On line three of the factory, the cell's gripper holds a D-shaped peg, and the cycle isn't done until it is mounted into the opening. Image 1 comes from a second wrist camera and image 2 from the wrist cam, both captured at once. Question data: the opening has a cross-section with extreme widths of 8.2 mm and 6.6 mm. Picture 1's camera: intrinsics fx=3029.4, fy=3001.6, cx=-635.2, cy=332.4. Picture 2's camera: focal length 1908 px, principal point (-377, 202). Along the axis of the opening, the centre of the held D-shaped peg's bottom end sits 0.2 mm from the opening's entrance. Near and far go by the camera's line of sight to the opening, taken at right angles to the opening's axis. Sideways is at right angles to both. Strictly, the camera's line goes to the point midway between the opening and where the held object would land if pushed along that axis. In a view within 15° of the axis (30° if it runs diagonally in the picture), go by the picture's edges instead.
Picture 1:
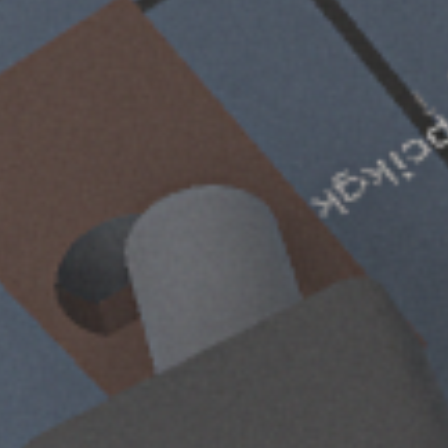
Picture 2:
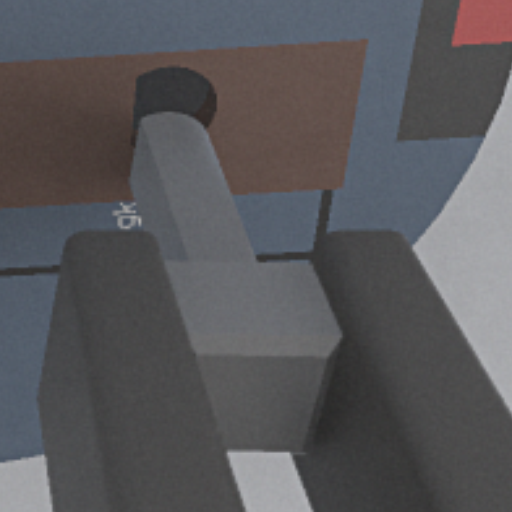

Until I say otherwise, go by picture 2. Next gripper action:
Twist the D-shaped peg 5° anticlockwise, as seen from its back end. Move the D-shaped peg 1.3 mm to the right and 3.5 mm toward the viewer. Then guide it straight in.

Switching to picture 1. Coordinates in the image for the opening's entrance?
(135, 276)

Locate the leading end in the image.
(200, 241)

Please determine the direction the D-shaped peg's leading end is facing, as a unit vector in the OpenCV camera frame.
[0.02, -0.64, 0.77]

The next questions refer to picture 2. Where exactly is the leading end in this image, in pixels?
(161, 149)

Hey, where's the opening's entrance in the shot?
(164, 109)

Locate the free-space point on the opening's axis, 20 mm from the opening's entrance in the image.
(222, 266)

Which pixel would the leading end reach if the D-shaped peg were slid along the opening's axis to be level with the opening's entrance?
(160, 148)

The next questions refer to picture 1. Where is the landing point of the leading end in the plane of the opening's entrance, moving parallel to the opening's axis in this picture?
(199, 238)

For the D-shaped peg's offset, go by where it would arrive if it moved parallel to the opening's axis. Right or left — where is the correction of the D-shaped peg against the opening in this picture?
Left

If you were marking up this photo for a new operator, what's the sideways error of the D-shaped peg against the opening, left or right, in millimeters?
Right, 3.6 mm
